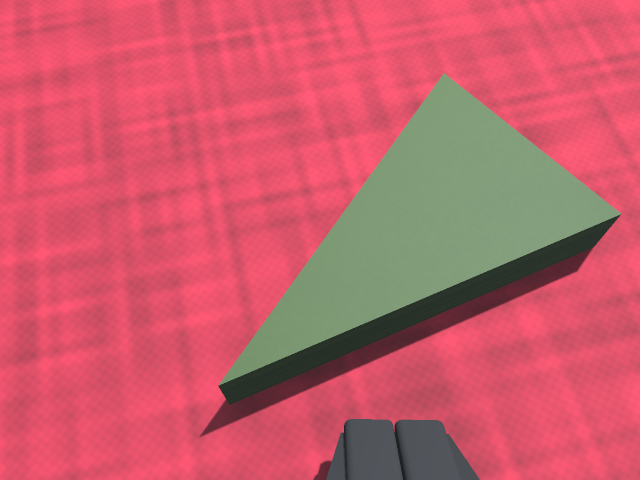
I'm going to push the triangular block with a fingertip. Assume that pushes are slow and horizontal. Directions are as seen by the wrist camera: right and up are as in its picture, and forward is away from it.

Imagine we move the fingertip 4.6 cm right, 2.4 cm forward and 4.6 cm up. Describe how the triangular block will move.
It slides, and turns counterclockwise by about 20° (seen from above).

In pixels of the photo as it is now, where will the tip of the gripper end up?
[613, 170]

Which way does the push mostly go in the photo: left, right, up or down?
up
